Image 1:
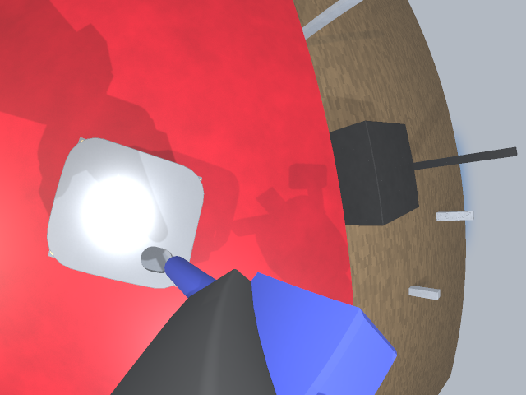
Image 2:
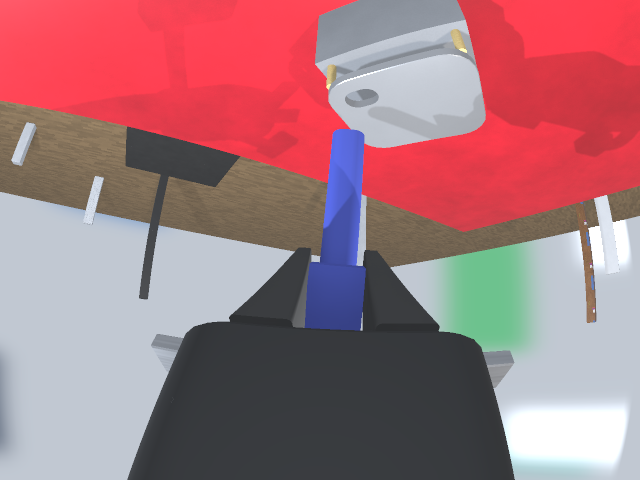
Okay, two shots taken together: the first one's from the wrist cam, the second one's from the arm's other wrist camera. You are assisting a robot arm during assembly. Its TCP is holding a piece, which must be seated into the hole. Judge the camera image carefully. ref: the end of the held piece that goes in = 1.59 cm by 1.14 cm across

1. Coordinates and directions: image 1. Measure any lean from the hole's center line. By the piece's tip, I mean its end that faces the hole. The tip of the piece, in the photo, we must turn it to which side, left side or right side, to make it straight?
right

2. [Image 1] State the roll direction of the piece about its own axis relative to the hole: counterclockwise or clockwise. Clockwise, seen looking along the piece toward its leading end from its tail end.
Clockwise

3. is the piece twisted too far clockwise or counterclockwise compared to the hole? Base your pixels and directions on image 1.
clockwise

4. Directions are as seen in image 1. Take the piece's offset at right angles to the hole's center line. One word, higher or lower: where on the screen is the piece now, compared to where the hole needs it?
lower

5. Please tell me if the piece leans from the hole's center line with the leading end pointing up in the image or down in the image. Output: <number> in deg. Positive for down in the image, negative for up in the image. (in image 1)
-2

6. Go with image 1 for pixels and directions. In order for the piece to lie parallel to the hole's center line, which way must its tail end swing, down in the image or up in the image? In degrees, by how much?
Up, 2 degrees

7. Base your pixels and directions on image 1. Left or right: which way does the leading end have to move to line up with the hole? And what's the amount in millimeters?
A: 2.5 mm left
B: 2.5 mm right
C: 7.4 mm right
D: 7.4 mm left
D

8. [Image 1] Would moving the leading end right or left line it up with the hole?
Left
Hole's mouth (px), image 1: (157, 259)
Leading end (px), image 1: (180, 271)
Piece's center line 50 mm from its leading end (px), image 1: (227, 309)
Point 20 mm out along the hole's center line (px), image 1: (163, 267)
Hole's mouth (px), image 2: (361, 98)
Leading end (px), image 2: (348, 135)
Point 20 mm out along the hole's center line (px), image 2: (362, 129)
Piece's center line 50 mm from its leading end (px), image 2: (341, 231)
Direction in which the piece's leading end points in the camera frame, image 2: [0.11, -0.96, 0.25]
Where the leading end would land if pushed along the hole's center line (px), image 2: (348, 102)
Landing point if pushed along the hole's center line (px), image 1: (170, 262)
